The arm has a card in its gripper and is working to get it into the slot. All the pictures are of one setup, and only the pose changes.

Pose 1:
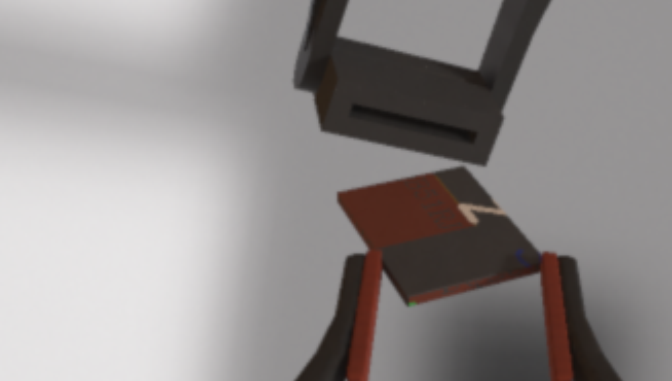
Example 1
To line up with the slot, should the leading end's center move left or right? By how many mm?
right, 5.7 mm
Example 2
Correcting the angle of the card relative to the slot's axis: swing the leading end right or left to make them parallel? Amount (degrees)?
right, 11°
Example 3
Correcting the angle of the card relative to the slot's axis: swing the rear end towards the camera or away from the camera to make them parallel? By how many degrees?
towards, 7°
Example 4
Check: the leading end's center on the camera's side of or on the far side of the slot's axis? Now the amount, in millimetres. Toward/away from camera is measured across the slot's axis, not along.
far side, 3.7 mm

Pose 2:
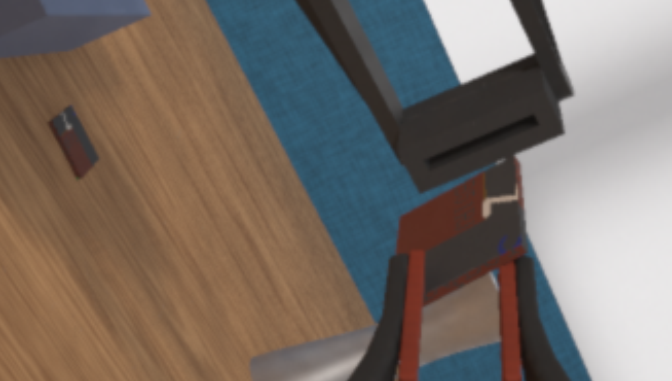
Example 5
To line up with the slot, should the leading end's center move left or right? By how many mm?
right, 4.1 mm
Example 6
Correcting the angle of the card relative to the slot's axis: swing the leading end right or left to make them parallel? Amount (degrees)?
0°
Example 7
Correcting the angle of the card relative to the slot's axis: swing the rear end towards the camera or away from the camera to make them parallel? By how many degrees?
0°
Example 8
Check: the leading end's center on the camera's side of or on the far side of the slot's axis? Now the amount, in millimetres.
camera's side, 3.8 mm
